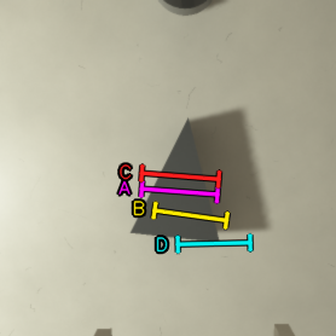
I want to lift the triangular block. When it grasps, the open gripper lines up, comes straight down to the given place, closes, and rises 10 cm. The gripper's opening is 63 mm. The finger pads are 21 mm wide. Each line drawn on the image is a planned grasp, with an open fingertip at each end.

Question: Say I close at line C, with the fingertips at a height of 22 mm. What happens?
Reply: It's held firmly, and lifts cleanly.
